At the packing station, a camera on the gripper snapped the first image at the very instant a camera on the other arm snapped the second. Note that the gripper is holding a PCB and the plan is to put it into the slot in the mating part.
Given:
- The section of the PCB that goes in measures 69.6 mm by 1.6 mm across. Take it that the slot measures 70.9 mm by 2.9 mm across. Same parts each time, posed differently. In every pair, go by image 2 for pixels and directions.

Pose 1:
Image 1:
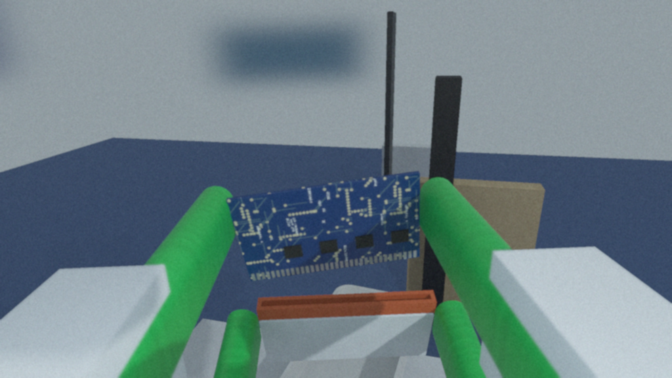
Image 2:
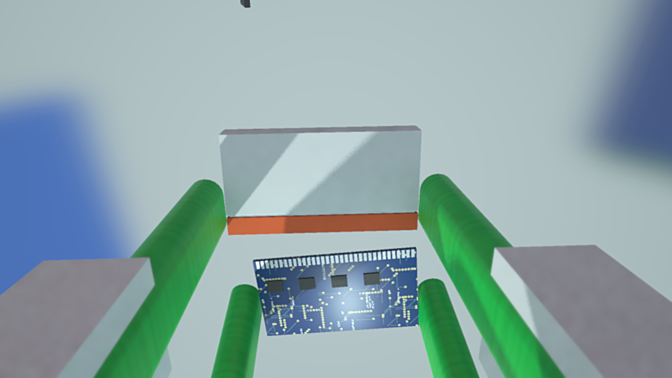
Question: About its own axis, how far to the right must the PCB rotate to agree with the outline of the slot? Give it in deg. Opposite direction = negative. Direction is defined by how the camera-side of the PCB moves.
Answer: +3.3
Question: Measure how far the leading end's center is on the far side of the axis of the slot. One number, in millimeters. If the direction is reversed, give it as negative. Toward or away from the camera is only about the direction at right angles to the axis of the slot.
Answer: +6
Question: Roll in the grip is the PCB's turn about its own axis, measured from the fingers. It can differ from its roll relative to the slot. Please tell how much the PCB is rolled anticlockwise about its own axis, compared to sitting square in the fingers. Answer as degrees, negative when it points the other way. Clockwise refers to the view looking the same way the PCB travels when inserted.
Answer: +3.0
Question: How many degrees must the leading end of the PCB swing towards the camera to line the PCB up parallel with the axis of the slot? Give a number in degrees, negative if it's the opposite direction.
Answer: -4.9

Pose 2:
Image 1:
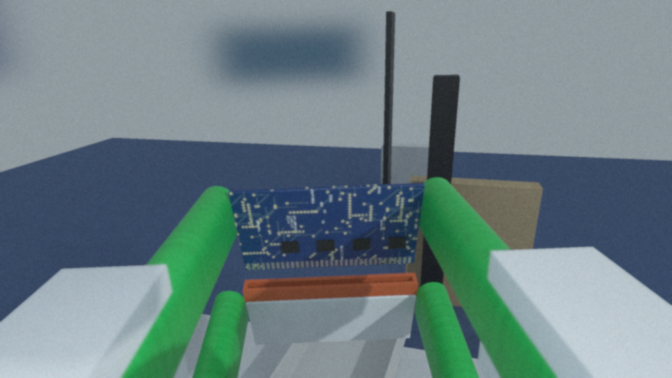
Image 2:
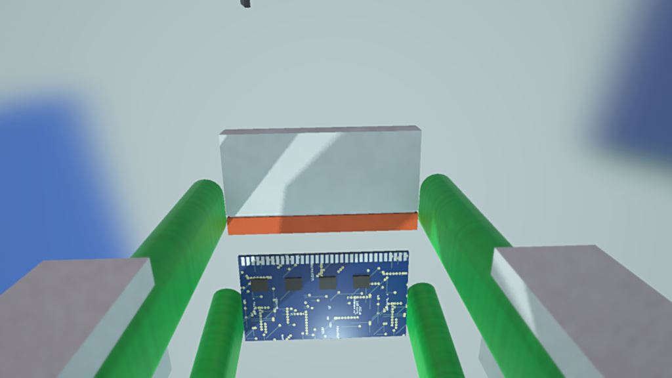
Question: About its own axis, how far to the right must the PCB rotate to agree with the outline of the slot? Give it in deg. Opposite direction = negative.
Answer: 0.0
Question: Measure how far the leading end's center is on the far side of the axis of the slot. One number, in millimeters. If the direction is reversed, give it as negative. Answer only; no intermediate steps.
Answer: 0
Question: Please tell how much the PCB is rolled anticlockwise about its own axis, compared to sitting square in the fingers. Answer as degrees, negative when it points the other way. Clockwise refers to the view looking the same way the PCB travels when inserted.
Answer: 0.0
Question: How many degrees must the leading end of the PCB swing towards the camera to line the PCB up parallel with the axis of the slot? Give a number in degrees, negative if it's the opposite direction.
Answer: 0.0

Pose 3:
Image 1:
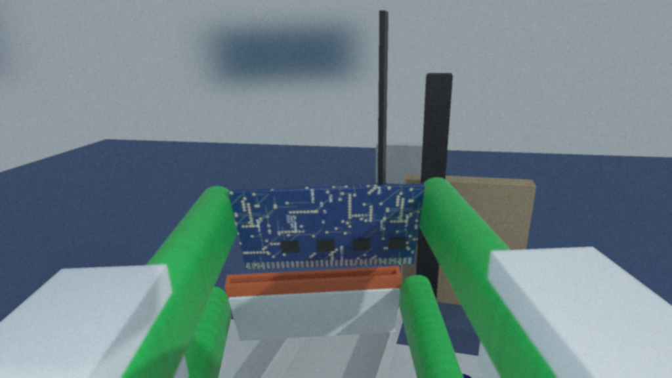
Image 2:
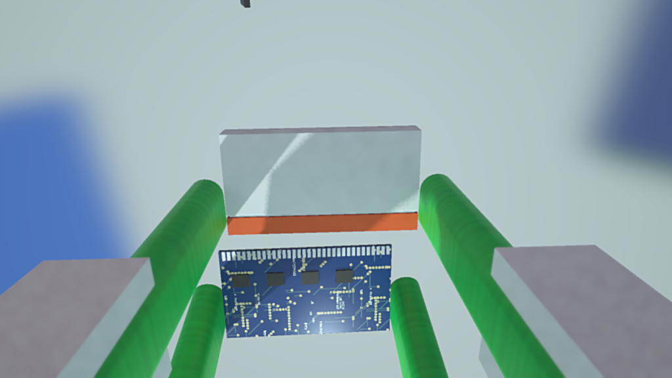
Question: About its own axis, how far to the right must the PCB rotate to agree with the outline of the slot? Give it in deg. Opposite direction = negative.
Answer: -1.5
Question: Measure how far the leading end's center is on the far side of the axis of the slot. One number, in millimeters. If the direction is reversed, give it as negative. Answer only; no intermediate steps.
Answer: -1
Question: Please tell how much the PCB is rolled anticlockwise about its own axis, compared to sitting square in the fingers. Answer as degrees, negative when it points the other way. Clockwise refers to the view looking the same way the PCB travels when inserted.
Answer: -0.7
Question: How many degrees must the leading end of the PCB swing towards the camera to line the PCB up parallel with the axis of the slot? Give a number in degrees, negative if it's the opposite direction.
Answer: -0.1

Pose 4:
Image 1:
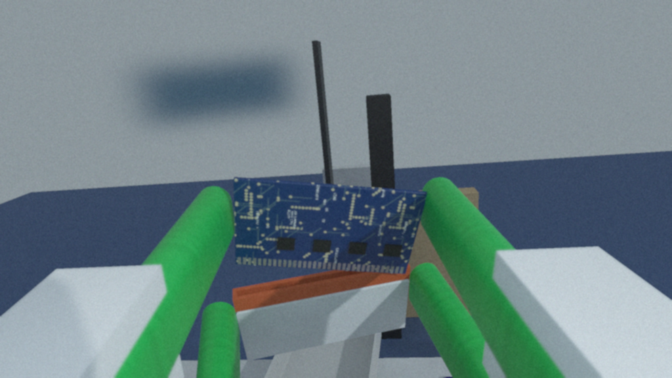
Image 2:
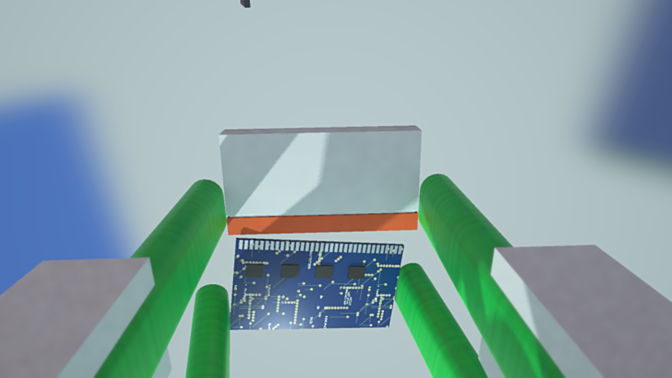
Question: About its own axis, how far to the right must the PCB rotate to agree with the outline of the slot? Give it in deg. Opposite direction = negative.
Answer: -10.6
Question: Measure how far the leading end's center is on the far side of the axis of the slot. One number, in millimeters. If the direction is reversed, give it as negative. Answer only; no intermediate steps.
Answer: 0
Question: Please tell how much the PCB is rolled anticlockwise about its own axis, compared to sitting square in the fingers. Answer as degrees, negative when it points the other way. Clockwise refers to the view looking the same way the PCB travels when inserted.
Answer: 0.0
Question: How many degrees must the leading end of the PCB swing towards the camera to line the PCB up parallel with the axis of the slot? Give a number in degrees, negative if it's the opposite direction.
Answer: +0.9

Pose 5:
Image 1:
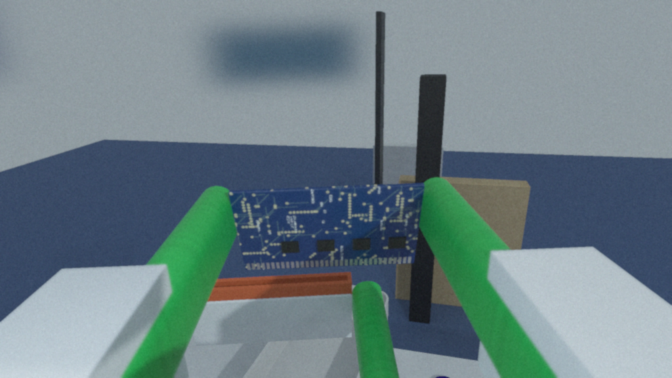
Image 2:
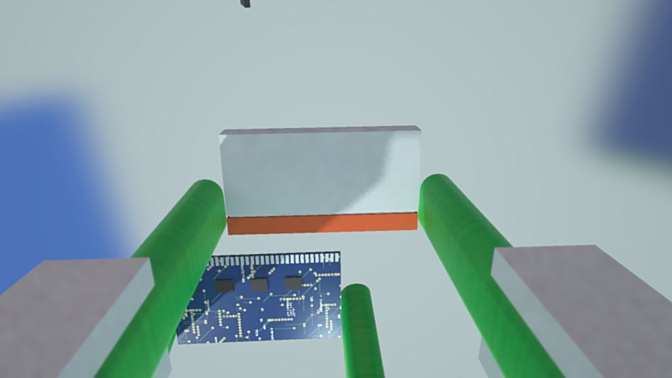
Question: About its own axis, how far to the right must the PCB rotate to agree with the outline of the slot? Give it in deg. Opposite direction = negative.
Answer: -0.9
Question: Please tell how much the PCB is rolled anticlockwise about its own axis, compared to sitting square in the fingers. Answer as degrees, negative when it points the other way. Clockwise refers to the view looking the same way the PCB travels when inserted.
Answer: 0.0
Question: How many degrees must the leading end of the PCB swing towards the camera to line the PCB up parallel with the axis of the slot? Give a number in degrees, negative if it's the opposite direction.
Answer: 0.0
